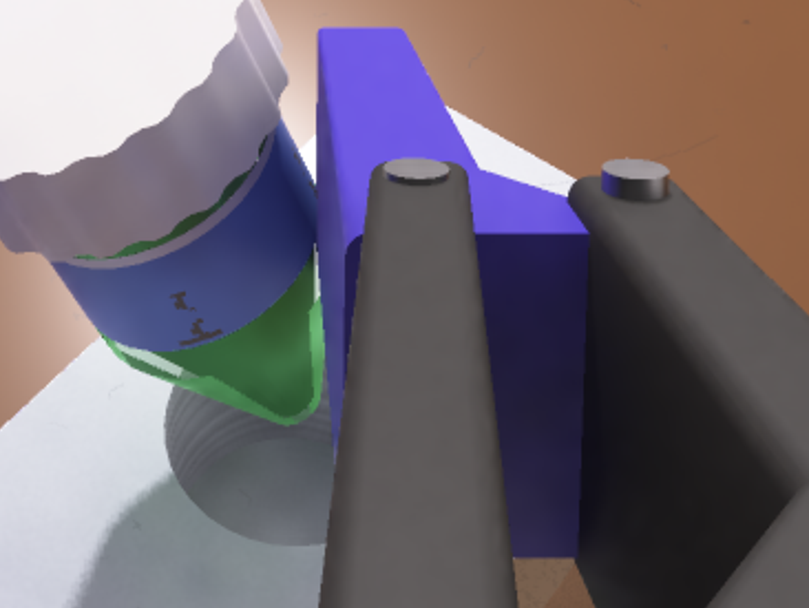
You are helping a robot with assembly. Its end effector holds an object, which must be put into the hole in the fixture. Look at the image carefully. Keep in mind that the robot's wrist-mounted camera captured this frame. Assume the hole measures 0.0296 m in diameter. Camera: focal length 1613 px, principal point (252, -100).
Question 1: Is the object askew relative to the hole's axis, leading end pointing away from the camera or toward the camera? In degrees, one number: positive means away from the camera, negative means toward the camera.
-1
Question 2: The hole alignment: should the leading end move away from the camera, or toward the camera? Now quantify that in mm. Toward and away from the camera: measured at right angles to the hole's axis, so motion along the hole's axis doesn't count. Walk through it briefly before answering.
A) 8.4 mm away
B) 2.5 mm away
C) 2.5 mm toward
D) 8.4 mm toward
Leading end at (292, 398), hole at (293, 424)
Gap along the axis ≈ 1.4 mm
Pushed straight in, it lands at (292, 405)
Its miss has a component of 18.8 px away from the camera
Scale that way ≈ 7.67 px/mm
Offset = 18.8 / 7.67 = 2.5 mm
Answer: C
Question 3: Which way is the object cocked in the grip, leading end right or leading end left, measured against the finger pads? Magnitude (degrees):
21° right
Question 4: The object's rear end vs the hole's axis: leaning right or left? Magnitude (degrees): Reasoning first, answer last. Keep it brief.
Leading end at (292, 398)
50 mm back along its center line: (117, 107)
If it were straight, that would be at (299, 97)
The difference has a component of 183.1 px left
At about 10.36 px/mm, that's 183.1 / 10.36 = 17.7 mm
Its rear end leans asin(17.7 / 50) = 21° that way, so its leading end points right
Answer: 21° left
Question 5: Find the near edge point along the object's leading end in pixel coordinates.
(292, 424)
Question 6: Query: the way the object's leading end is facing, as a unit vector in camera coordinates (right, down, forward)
[0.36, 0.74, 0.57]
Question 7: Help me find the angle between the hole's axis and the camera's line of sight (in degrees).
32
